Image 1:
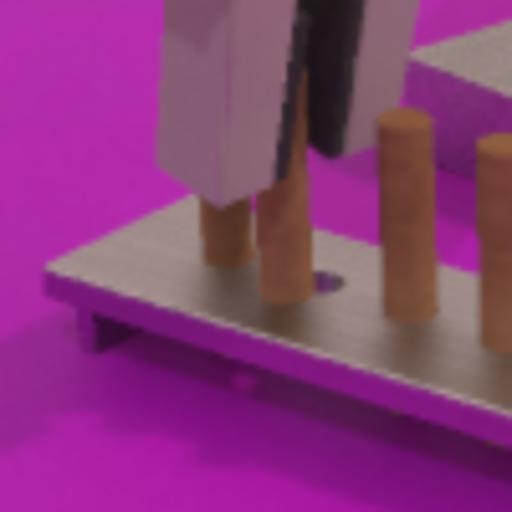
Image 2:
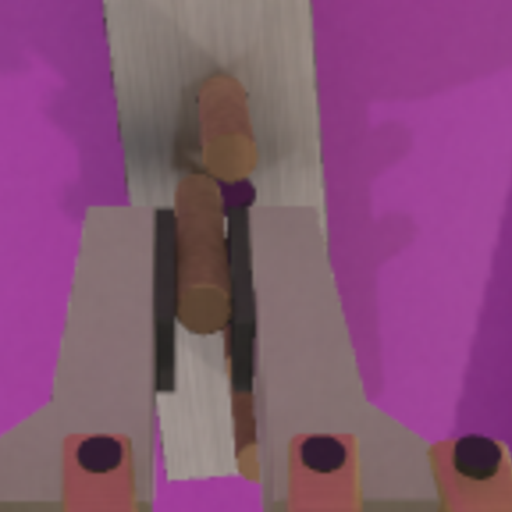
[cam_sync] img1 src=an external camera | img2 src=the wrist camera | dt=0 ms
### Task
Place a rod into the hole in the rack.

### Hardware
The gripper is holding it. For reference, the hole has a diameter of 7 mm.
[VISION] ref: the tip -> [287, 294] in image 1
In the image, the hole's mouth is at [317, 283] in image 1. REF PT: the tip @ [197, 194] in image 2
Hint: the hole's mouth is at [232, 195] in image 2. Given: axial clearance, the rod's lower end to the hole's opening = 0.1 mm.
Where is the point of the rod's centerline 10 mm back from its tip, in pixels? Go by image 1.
[283, 221]
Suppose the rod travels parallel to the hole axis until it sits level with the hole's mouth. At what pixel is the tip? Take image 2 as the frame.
[197, 194]
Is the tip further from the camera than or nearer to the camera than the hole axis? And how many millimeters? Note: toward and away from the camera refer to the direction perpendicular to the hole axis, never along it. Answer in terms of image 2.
nearer, 1 mm
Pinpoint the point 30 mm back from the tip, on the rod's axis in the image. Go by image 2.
[202, 280]
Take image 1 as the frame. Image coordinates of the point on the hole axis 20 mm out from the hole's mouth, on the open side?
[310, 135]
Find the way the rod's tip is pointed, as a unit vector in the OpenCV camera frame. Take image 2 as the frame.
[0.00, -0.37, 0.93]
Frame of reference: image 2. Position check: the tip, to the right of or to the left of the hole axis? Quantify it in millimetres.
left, 5 mm
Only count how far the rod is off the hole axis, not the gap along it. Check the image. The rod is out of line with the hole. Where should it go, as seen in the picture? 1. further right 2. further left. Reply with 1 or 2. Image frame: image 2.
1
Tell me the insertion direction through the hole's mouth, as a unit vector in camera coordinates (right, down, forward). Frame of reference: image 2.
[0.00, -0.37, 0.93]
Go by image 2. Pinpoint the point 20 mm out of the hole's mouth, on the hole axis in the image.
[239, 249]
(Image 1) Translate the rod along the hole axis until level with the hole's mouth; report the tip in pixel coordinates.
[287, 296]
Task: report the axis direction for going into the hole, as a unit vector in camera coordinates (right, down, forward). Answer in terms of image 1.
[0.04, 0.91, 0.41]
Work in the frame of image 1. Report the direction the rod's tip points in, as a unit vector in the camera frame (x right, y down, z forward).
[0.04, 0.91, 0.41]
